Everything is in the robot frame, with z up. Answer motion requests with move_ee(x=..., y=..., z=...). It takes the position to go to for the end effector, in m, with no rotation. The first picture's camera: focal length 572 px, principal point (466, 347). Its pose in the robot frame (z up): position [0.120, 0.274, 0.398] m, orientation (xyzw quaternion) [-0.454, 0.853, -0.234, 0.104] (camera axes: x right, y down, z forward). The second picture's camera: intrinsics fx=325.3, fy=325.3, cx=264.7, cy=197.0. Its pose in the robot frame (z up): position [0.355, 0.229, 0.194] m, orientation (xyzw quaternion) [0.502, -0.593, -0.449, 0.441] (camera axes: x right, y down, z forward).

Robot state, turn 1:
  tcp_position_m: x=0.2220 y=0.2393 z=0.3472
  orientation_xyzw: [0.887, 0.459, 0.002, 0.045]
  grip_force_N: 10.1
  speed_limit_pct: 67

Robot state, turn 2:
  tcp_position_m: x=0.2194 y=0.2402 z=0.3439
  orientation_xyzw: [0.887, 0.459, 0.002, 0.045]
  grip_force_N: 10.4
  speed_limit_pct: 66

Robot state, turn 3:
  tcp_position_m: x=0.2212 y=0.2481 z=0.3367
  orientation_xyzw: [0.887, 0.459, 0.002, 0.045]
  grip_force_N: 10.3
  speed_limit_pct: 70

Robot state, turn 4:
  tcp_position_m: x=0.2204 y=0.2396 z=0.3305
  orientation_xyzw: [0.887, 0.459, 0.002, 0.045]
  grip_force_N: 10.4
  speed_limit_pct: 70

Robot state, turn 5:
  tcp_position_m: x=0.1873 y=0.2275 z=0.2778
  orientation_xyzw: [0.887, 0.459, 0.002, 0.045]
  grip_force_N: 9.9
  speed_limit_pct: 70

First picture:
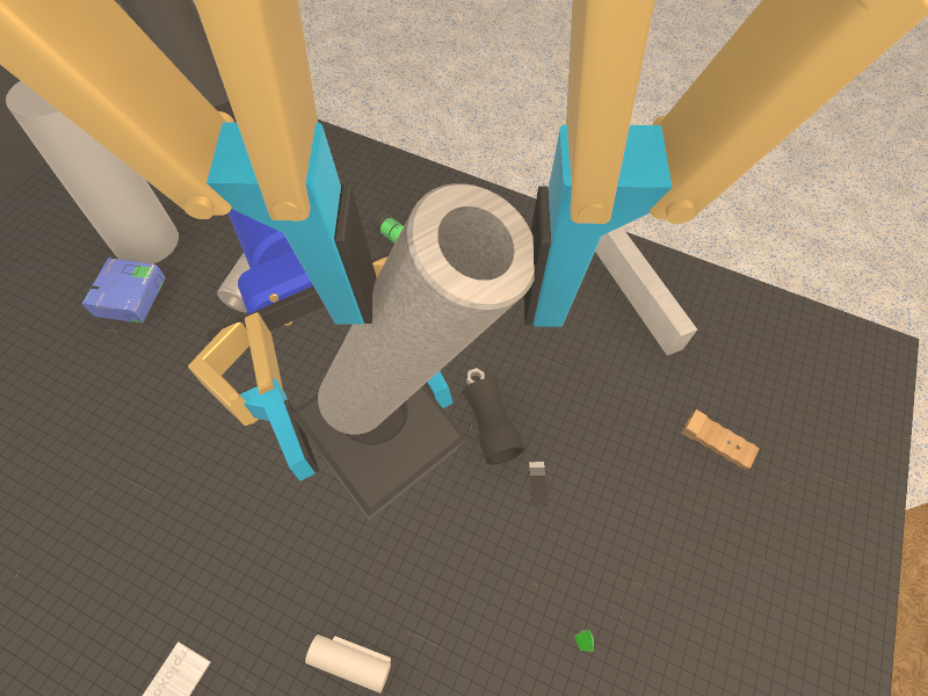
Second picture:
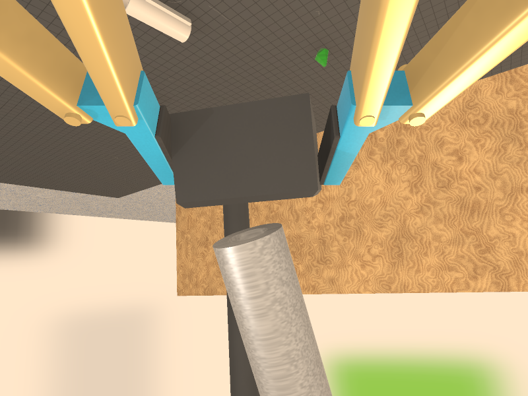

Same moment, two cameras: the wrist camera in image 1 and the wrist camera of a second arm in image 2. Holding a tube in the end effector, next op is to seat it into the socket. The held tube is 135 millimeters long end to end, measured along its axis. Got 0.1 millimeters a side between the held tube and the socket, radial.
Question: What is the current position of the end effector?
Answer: x=0.1873 y=0.2275 z=0.2778
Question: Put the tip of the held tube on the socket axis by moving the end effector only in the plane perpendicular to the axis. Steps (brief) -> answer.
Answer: Now at x=0.1873 y=0.2275 z=0.2778
Move by x=-0.0046 y=-0.0058 z=-0.0010
x: 0.1873 - 0.0046 = 0.1827
y: 0.2275 - 0.0058 = 0.2217
z: 0.2778 - 0.0010 = 0.2768
So: move_ee(x=0.1827, y=0.2217, z=0.2768)
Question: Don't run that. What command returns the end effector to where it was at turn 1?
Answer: move_ee(x=0.2220, y=0.2393, z=0.3472)
